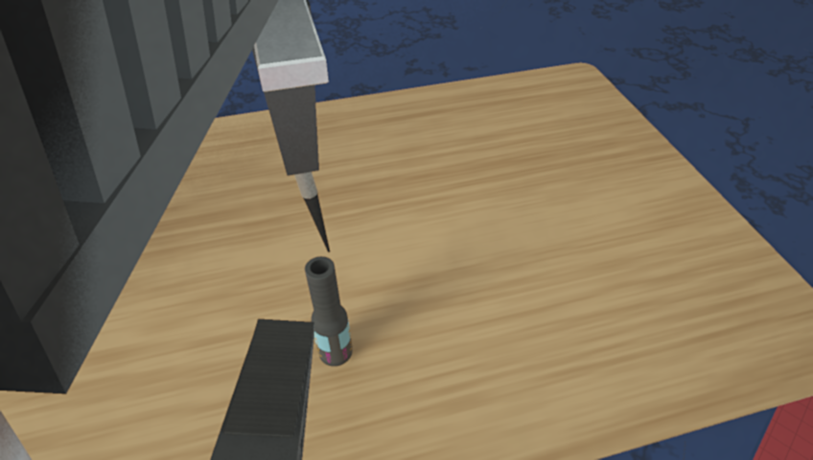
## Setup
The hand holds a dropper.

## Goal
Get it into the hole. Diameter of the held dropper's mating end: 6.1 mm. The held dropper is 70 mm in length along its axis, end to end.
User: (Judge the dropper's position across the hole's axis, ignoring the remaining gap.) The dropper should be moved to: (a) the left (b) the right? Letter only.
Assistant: a

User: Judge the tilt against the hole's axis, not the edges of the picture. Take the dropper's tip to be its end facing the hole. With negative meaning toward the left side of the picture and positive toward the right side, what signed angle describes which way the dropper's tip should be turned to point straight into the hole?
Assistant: -6°

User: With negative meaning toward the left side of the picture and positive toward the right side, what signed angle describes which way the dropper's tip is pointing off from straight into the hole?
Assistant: +6°

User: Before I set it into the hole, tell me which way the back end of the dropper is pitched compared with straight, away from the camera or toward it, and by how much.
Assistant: Away from the camera by 4°

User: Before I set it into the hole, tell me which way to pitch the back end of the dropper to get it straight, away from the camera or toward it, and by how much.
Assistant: Toward the camera by 4°

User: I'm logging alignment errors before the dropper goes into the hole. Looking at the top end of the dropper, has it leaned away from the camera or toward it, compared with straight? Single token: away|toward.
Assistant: away
